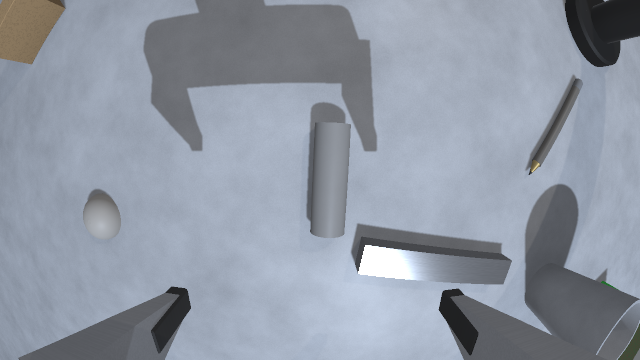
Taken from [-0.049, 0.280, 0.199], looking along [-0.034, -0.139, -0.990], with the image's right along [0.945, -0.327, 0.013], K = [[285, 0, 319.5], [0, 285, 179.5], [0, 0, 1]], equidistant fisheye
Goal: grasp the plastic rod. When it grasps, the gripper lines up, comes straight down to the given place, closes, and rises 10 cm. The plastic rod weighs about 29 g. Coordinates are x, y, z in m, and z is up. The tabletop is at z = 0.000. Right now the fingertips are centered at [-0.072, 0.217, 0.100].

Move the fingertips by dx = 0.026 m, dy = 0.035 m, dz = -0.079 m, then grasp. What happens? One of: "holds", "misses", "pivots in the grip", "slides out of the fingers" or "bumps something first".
slides out of the fingers

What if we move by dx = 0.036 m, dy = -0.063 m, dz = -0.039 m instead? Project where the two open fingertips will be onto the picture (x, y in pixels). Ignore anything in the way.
[316, 335] and [477, 320]

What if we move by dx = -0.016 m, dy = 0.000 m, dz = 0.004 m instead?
[158, 309] and [408, 320]
